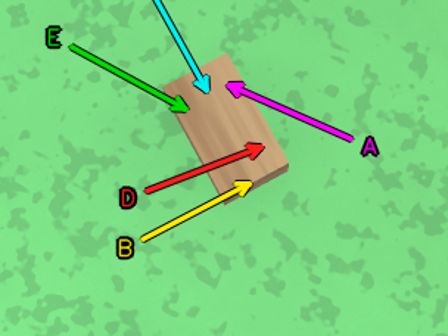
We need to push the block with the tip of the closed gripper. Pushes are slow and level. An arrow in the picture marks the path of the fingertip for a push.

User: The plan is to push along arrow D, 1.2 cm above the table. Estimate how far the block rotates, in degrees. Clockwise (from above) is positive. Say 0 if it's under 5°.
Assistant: -46

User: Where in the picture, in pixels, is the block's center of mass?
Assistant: (225, 129)

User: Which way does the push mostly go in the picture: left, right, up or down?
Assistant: right
